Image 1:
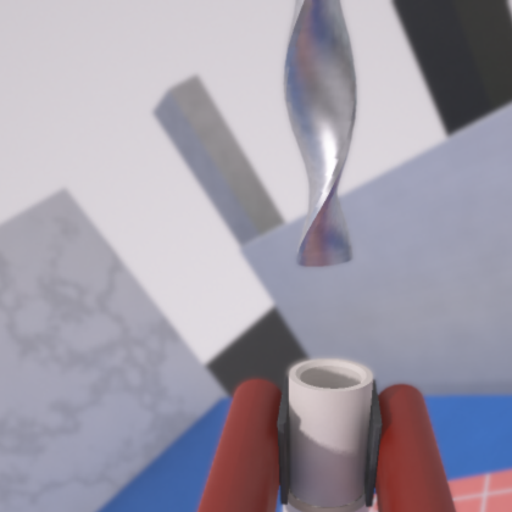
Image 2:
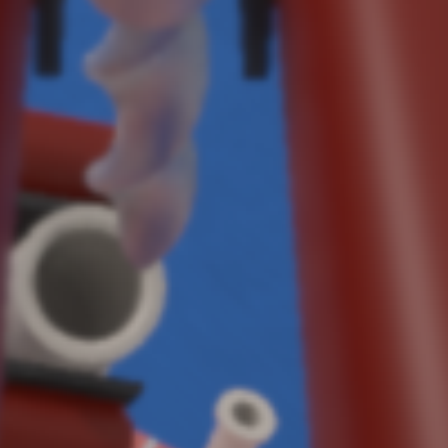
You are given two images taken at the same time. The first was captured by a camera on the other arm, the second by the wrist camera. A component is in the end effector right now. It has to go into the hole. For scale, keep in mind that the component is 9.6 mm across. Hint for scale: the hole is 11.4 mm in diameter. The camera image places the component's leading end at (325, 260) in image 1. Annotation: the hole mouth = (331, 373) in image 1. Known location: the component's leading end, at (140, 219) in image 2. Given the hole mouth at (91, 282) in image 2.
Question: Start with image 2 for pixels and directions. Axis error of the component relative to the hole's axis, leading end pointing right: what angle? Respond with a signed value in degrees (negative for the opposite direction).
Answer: 14
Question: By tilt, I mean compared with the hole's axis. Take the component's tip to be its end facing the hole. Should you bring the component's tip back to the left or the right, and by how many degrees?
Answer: The left, 14°
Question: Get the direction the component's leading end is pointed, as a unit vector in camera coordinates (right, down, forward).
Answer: [-0.03, 0.53, 0.85]
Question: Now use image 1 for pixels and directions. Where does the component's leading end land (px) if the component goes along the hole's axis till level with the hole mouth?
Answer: (321, 374)
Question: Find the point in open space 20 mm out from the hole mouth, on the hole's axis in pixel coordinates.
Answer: (335, 259)
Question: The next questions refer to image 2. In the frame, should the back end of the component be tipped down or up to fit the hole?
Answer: down
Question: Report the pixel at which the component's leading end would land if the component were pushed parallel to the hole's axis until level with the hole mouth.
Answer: (90, 265)
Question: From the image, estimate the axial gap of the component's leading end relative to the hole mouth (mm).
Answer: 19.9 mm
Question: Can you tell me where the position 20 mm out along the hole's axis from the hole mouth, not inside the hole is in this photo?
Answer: (141, 237)
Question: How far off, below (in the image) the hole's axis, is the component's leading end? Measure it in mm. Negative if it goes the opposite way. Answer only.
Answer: -1.7
